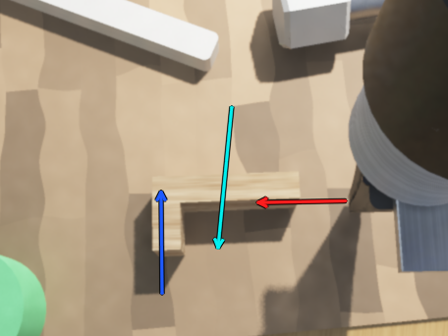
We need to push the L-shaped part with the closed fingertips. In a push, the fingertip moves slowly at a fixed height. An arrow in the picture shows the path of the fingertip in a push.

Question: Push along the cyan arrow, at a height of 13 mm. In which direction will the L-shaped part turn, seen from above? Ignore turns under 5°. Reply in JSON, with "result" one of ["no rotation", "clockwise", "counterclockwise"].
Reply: {"result": "clockwise"}
